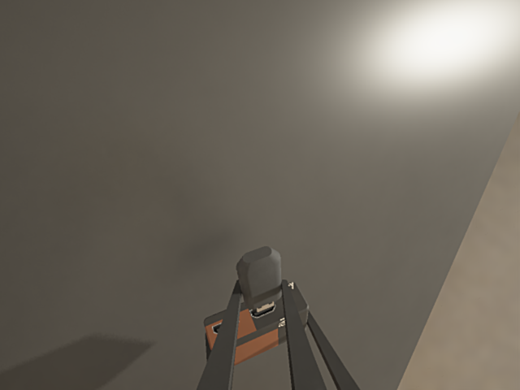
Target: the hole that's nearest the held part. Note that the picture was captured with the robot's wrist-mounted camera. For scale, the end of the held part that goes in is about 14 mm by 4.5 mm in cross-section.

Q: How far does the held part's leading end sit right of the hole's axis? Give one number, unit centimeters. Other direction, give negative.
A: 0.08

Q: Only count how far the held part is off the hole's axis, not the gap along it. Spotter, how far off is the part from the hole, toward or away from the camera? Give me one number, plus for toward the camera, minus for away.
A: +2.6 mm

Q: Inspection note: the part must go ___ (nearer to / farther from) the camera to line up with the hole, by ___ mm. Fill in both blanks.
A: Farther from, 2.6 mm

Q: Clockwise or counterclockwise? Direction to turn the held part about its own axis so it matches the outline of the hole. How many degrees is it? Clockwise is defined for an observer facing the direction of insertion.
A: counterclockwise, 1 deg

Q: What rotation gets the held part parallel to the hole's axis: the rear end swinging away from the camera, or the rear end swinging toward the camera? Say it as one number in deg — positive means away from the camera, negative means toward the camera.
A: 1

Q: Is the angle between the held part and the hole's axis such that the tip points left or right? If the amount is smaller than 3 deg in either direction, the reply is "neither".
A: neither

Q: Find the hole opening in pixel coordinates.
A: (263, 310)

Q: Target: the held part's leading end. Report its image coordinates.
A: (264, 305)

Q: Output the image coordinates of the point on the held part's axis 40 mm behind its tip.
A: (259, 266)

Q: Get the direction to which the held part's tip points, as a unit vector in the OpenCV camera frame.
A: [0.06, 0.70, 0.71]

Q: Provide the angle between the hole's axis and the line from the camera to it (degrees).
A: 25 deg

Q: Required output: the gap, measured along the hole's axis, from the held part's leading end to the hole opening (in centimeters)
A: 1.14 cm

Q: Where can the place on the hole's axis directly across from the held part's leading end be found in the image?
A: (262, 301)

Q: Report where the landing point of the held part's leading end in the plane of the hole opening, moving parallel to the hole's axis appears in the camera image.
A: (265, 314)
